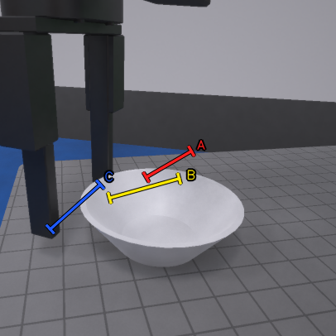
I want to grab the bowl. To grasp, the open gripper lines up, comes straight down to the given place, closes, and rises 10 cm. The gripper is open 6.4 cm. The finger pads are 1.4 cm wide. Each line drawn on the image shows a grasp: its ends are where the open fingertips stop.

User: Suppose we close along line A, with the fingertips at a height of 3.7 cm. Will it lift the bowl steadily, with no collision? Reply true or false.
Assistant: false
